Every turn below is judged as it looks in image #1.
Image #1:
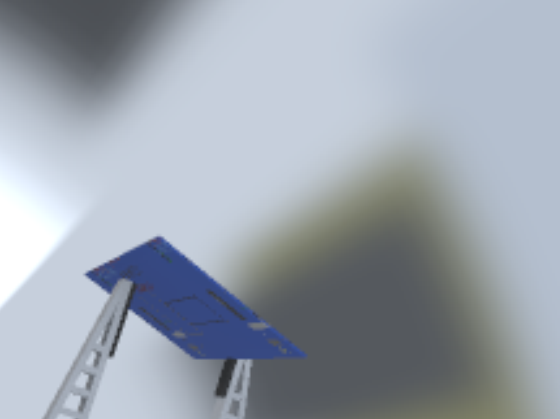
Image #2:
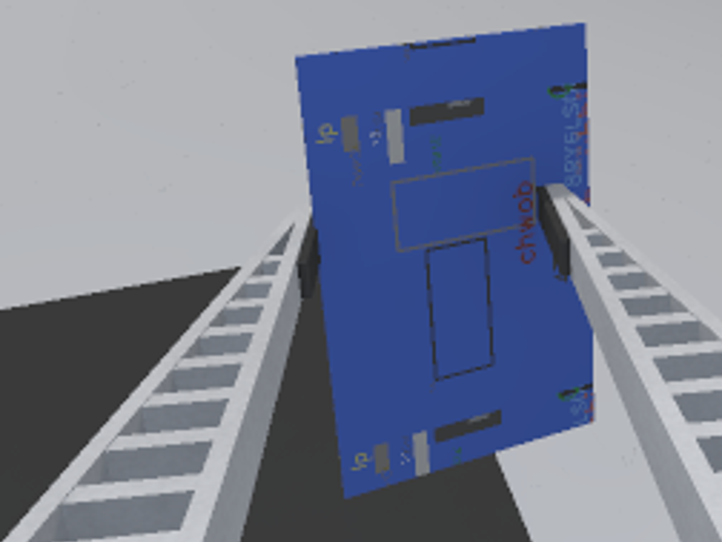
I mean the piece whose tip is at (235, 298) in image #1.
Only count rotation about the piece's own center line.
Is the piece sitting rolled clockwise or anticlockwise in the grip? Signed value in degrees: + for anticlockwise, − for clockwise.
-17
